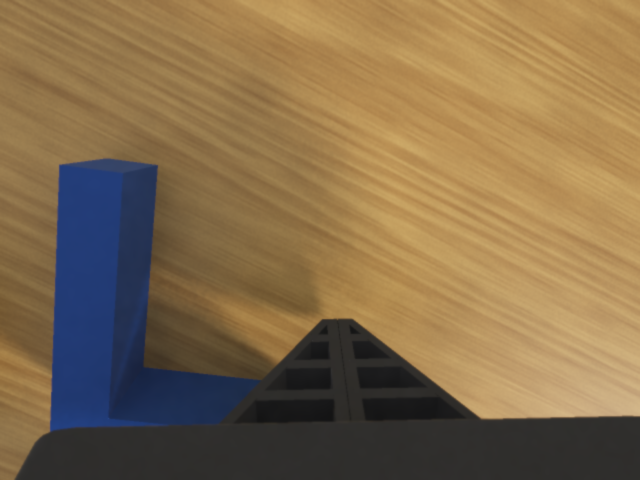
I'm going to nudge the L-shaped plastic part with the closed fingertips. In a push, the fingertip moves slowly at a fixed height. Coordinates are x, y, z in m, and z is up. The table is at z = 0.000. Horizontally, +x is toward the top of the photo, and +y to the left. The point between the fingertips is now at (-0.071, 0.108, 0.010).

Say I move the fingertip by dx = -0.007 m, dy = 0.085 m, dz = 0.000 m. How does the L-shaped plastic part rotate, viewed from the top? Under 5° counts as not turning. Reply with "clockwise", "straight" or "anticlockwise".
straight

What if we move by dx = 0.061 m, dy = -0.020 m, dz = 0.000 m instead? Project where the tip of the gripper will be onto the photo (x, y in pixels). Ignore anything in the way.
(407, 137)

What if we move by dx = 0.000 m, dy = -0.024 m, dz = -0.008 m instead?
(408, 323)
